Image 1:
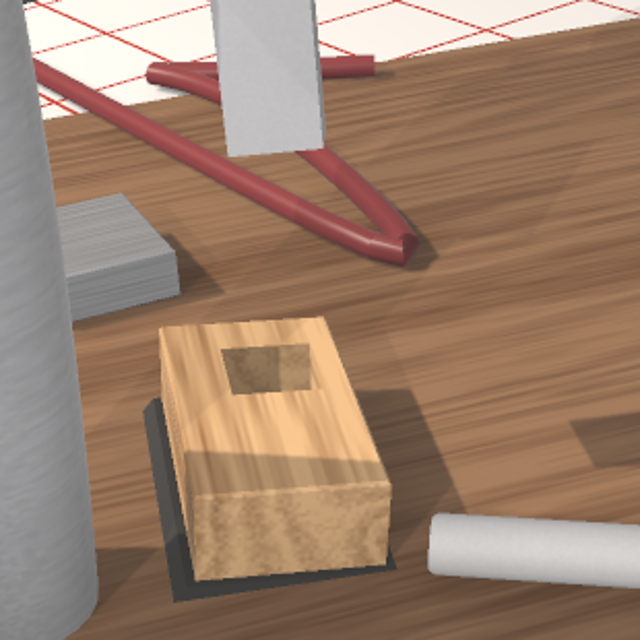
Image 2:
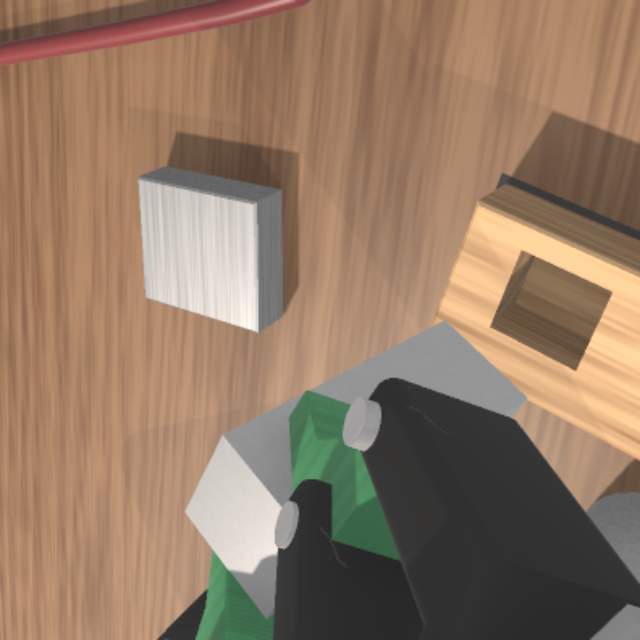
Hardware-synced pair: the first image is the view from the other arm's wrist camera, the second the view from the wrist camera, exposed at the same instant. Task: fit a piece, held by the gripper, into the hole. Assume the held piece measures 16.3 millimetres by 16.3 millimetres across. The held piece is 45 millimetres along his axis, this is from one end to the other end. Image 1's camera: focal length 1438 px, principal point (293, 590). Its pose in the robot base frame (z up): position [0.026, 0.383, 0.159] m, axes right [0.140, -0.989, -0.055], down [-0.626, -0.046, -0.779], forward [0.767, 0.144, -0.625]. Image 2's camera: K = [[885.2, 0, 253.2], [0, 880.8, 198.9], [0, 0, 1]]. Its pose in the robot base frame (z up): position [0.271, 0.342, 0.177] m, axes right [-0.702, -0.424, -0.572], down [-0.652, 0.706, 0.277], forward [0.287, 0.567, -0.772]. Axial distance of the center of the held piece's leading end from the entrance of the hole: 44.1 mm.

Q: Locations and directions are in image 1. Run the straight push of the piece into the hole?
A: Not yet. Swing the piece's back end 7 deg to the right and 10 deg toward the viewer, pivoting on its tip. Twist it 12 deg anticlockwise, as seen from its back end. Shift the piece 0.6 mm to the left and 1.2 mm toward the viewer. Then push it straight in.
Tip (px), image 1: (278, 143)
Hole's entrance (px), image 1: (272, 368)
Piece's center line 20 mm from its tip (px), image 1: (266, 21)
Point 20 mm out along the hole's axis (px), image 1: (273, 273)
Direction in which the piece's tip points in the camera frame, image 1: [0.10, 0.88, 0.47]
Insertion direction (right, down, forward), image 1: [-0.02, 0.79, 0.62]
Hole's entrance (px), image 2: (548, 310)
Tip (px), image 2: (460, 392)
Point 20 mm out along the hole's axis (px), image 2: (515, 346)
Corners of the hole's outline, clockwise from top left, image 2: (521, 249), (612, 292), (575, 371), (489, 327)
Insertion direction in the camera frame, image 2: [0.56, -0.21, 0.80]
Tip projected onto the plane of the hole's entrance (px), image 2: (544, 304)
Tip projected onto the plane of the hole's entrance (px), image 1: (275, 365)
